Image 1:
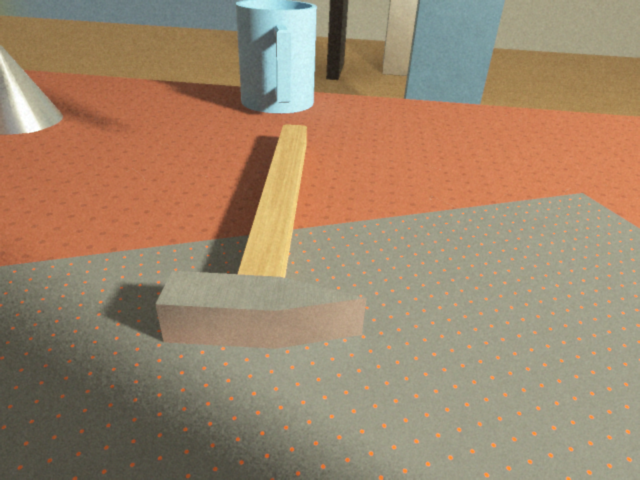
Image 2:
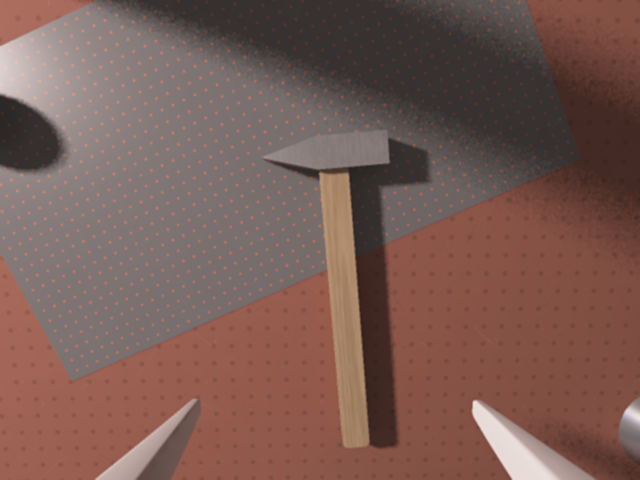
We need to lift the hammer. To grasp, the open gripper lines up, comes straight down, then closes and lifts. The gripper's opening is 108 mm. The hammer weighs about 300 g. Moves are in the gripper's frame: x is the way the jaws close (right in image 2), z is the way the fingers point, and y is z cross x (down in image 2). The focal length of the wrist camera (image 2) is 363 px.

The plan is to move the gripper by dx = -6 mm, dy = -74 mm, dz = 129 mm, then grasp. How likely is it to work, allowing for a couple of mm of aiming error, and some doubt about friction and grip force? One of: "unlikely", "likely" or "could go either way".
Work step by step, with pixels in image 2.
Open fingertips: (245, 206) and (395, 208)
Their height above the table: 8 mm
Way in: clear.
The fingers overlap it by 9 mm from their tips.
Width at the pads: 20 mm
Once gripped, the pads press on it head-on.
Weight: about 300 g
Center of mass: (337, 176), 23 mm horizontally from the middle of where it's gripped
The pads can hold that.
Answer: likely

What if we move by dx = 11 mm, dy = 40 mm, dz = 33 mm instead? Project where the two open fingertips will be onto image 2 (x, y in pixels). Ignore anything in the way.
(245, 442) and (460, 443)

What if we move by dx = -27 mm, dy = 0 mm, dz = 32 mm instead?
(165, 368) and (390, 369)

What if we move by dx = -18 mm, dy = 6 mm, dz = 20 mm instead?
(174, 393) and (413, 394)

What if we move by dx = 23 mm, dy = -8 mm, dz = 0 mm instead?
(258, 388) and (531, 389)
